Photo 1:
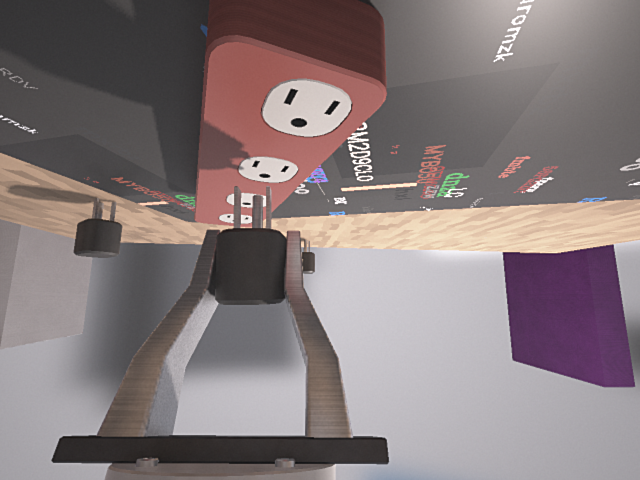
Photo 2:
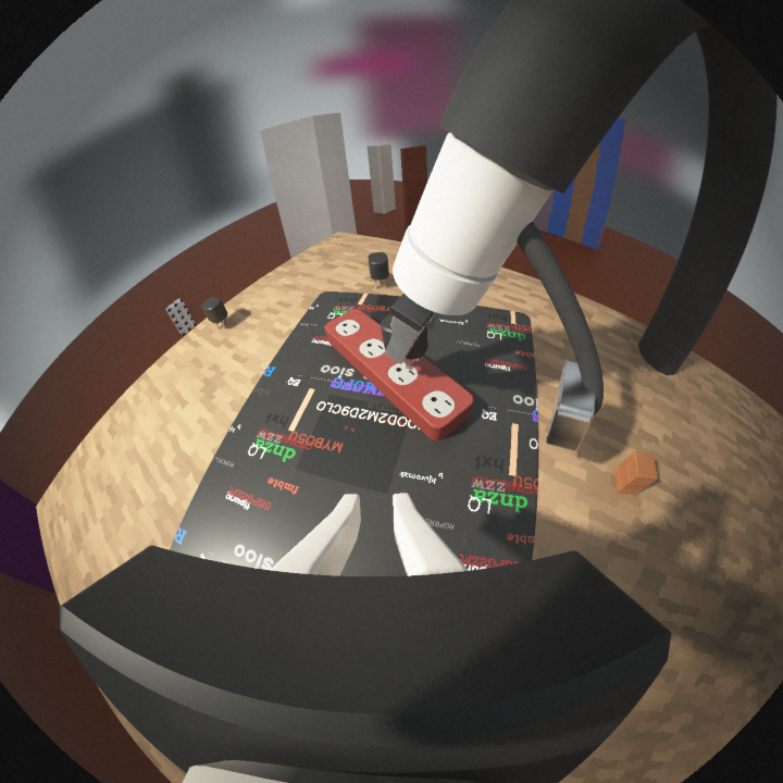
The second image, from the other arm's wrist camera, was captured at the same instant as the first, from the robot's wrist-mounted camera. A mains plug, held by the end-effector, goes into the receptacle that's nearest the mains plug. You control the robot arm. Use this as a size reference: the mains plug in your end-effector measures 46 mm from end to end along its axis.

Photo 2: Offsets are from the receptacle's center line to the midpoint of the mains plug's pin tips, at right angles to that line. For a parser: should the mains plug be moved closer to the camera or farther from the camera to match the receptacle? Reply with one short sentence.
It should be moved closer to the camera.

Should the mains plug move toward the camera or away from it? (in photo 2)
toward

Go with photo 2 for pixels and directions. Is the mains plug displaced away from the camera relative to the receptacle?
Yes

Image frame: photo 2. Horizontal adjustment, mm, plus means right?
-4.8 mm

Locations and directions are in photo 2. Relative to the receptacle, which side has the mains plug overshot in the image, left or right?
Right

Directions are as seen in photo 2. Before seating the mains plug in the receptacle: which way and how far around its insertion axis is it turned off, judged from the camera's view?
counterclockwise 21°

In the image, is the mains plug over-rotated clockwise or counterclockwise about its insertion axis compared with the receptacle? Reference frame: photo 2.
counterclockwise

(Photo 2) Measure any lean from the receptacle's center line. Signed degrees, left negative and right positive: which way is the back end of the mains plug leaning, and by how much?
-2°
